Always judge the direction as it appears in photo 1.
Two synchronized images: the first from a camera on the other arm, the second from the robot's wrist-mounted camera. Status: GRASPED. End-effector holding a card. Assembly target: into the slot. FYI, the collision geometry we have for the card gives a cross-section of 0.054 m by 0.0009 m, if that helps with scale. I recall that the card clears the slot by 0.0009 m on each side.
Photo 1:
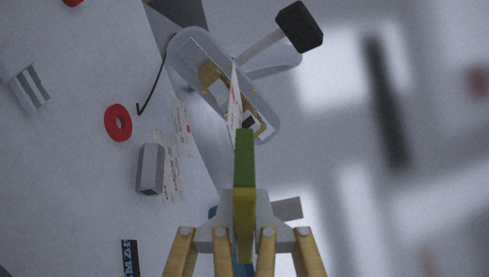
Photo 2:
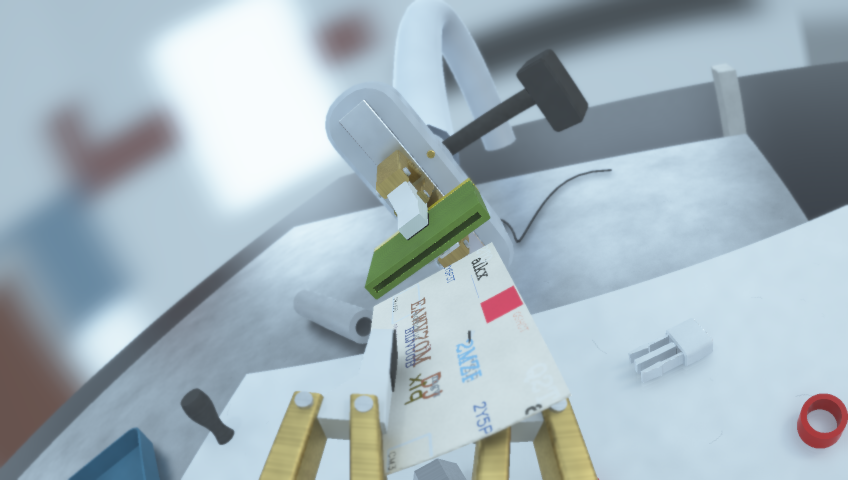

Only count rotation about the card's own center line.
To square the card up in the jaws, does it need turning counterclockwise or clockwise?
counterclockwise
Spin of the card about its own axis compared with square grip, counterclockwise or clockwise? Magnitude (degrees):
30 degrees clockwise
